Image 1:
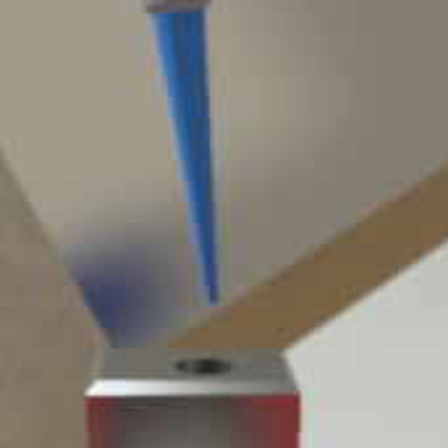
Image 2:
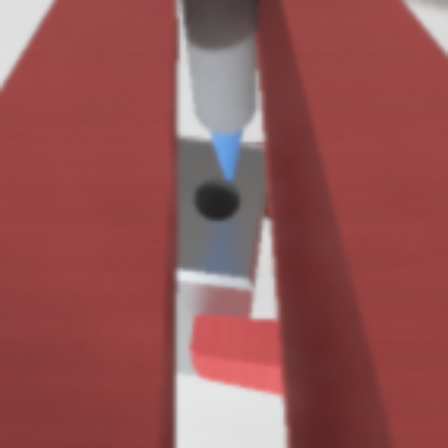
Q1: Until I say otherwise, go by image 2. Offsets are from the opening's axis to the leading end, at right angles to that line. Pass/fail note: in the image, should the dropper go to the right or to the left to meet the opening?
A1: To the left
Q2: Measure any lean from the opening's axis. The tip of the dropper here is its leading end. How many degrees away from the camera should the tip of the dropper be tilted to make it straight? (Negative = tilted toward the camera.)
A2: -7°
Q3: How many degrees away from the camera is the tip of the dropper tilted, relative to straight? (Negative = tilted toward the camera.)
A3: 7°
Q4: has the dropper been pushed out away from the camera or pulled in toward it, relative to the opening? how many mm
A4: pushed out away from the camera, 0.7 mm
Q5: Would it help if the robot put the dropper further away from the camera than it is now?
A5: No
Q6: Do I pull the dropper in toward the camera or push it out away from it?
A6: Pull it in toward the camera, 0.7 mm.
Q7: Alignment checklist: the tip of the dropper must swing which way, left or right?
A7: left
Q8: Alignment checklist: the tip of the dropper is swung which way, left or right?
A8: right
